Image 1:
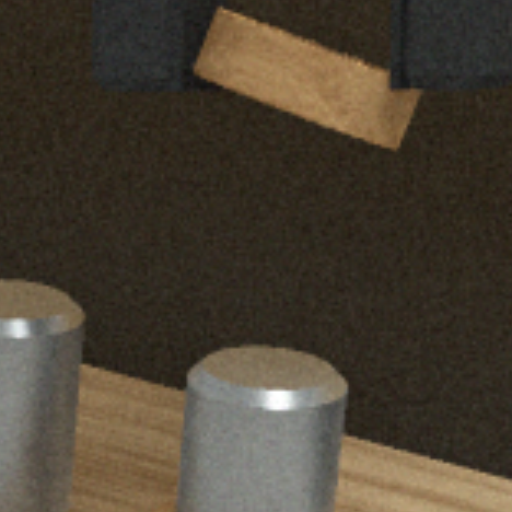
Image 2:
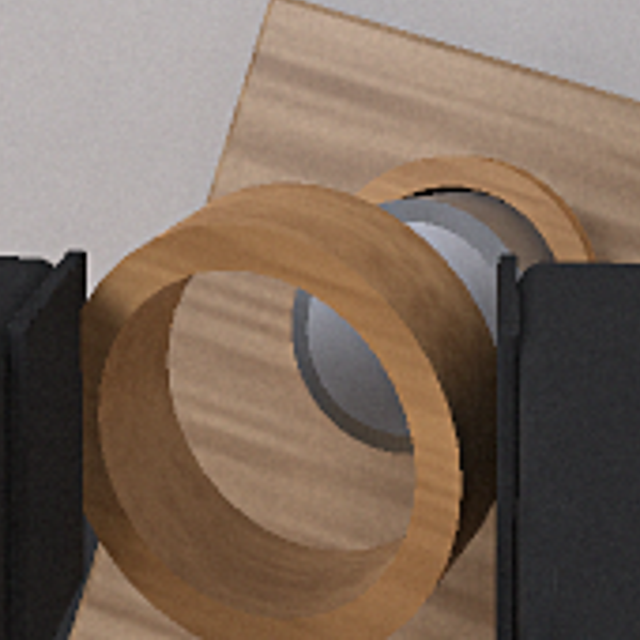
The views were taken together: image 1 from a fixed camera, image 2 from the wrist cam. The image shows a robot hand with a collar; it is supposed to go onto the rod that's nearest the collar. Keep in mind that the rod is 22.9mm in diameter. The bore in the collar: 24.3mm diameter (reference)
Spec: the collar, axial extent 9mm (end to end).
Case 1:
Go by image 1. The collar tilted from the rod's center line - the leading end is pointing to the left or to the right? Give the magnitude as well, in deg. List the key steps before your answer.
Leading end at (294, 110)
10 mm back along its center line: (322, 42)
If it were straight, that would be at (301, 40)
The difference has a component of 21.1 px to the right
At about 7.27 px/mm, that's 21.1 / 7.27 = 2.9 mm
Its back end leans asin(2.9 / 10) = 17° that way, so its leading end points to the left
Answer: 17 degrees left
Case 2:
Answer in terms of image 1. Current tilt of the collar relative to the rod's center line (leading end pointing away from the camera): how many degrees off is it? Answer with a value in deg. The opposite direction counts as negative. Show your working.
If it were straight, the collar would be seen about 74° from end-on
It's seen about 88° from end-on
Its back end leans 88 - 74 = 14° further from the camera, so its leading end points nearer to the camera
Answer: -14
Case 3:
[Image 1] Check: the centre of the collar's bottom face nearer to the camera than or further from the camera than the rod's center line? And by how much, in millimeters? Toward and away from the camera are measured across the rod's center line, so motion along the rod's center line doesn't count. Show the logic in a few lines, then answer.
Leading end at (294, 110), rod at (268, 368)
Gap along the axis ≈ 37.9 mm
Pushed straight on, it lands at (269, 366)
Its miss has a component of 2.1 px further from the camera
Scale that way ≈ 2.27 px/mm
Offset = 2.1 / 2.27 = 0.9 mm
Answer: 0.9 mm further
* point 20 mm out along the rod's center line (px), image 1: (281, 234)
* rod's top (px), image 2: (407, 326)
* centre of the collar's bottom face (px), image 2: (313, 388)
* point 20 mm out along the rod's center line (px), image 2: (363, 349)
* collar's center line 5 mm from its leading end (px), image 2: (281, 417)
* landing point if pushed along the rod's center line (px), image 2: (407, 337)
